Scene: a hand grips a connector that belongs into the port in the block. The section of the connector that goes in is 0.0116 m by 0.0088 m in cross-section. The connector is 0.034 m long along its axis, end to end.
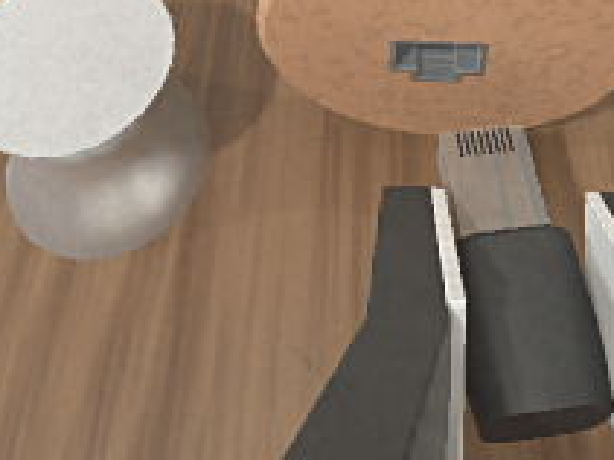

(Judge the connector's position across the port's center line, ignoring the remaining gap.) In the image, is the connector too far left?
No
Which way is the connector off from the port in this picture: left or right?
right
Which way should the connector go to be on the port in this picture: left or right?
left
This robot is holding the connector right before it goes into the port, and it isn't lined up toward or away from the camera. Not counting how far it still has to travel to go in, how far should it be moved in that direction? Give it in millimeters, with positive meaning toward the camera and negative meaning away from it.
+6 mm
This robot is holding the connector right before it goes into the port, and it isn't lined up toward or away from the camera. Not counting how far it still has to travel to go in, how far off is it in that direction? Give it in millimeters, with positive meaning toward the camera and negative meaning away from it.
-6 mm
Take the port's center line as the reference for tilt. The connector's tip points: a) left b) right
a
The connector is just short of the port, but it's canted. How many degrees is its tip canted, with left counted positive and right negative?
+10°
